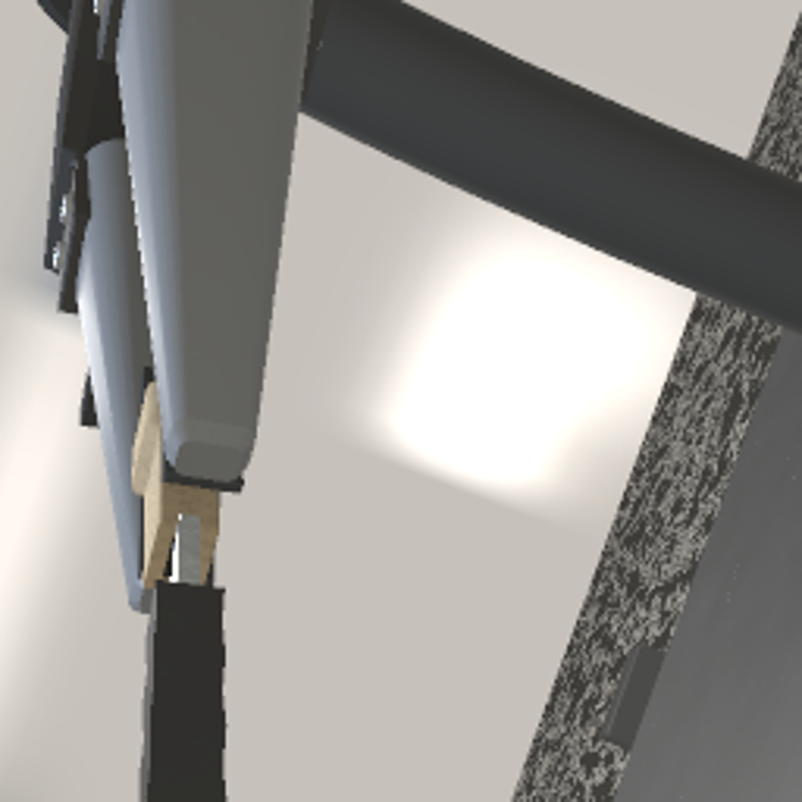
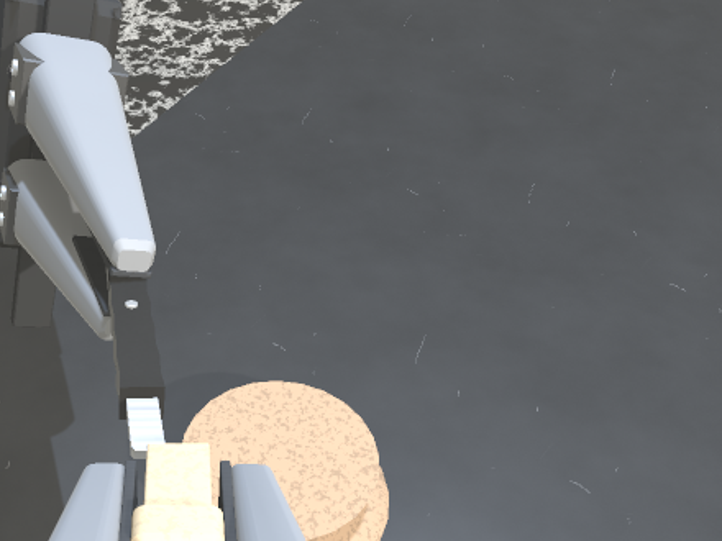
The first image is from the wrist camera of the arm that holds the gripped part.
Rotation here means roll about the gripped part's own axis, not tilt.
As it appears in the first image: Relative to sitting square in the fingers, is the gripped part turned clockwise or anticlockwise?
clockwise

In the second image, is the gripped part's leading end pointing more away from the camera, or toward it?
toward
